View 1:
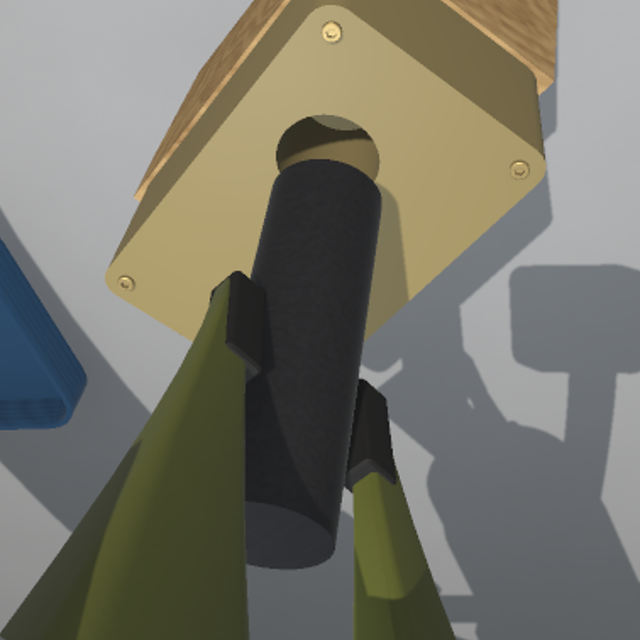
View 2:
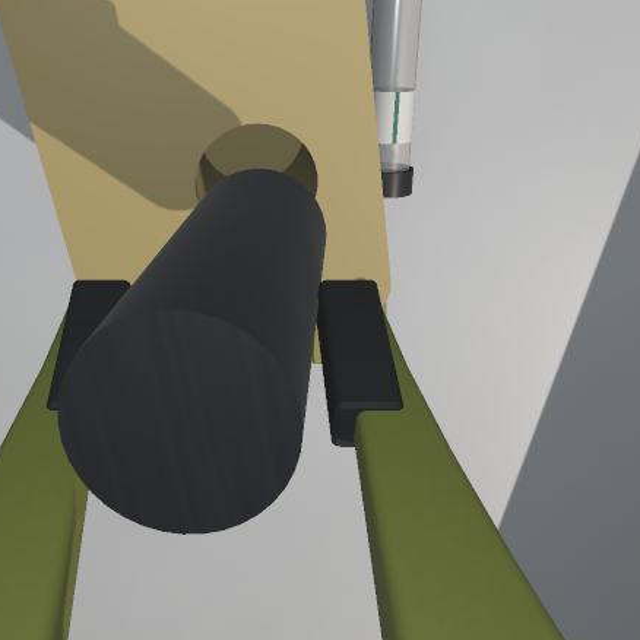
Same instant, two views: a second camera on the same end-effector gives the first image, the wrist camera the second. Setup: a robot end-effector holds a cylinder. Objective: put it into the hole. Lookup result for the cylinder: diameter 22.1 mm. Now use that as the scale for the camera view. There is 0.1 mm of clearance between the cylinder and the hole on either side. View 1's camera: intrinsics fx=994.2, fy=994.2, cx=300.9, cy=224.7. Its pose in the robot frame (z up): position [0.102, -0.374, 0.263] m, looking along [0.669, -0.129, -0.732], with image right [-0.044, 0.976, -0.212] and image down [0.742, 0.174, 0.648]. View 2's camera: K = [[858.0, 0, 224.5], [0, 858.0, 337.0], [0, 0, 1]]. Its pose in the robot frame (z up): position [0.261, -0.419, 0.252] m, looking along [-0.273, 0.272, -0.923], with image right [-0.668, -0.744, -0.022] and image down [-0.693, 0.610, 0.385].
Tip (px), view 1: [326, 199]
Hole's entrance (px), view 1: [327, 160]
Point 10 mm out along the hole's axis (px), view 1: [321, 186]
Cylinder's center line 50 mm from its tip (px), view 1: [285, 416]
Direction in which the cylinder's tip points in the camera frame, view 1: [0.15, -0.73, 0.67]
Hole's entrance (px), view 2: [256, 184]
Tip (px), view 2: [259, 235]
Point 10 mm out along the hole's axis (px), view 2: [258, 204]
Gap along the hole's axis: 17.4 mm
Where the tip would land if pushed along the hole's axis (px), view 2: [255, 198]
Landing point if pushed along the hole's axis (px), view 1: [336, 154]

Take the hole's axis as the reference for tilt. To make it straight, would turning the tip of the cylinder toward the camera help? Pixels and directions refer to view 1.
No

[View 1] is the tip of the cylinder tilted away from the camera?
no

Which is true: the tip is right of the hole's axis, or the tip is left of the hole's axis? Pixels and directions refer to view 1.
Right

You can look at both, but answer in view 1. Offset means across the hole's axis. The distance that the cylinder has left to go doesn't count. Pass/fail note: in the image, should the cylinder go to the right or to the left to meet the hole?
To the left

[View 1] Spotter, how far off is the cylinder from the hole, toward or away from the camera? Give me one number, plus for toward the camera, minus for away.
+2.1 mm

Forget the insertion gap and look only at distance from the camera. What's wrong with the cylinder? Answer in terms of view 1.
Too close to the camera.
